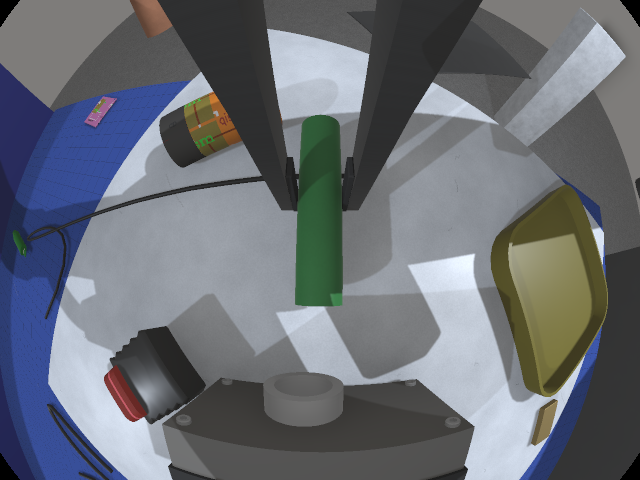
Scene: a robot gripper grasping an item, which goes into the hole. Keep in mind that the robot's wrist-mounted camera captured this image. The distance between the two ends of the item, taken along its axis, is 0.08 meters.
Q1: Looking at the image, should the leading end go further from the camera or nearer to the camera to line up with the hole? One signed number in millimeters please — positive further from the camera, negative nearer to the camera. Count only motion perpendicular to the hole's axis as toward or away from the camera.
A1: -5.1
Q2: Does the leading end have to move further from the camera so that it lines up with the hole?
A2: no
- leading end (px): (318, 304)
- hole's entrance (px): (303, 384)
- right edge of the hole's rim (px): (332, 384)
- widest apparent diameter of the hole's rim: 59 px
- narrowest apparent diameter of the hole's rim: 21 px
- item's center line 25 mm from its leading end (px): (319, 240)
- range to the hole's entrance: 9.4 cm
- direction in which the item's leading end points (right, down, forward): [-0.01, 0.98, -0.20]
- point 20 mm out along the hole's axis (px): (303, 334)
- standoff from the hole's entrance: 30.7 mm
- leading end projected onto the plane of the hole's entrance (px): (318, 380)
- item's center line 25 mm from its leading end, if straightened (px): (319, 240)
